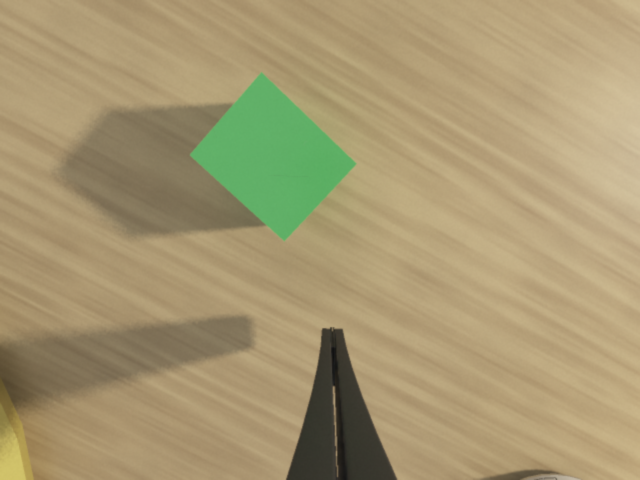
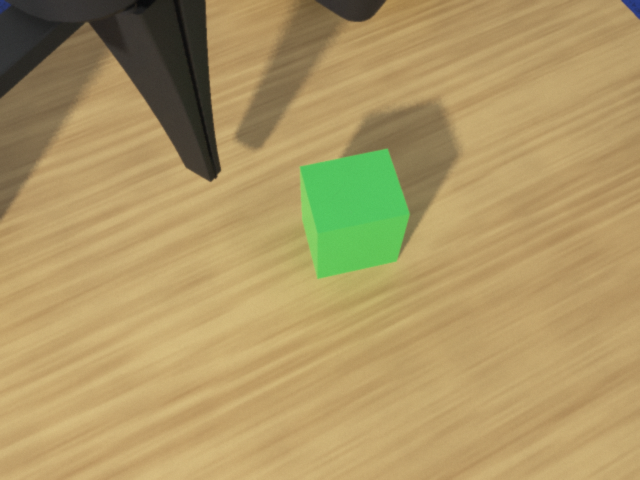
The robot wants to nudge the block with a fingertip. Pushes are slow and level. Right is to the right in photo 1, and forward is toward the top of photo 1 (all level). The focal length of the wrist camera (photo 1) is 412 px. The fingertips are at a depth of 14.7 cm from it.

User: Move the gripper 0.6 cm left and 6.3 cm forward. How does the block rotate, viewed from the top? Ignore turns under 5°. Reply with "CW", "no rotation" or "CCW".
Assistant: CCW

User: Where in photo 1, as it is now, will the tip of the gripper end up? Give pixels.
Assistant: (313, 166)

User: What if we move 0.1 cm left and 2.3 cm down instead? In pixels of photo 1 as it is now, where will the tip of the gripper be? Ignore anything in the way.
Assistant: (327, 321)

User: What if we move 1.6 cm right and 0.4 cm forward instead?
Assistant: (378, 335)

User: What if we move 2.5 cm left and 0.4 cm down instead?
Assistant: (264, 340)

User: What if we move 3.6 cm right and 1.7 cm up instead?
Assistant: (447, 368)
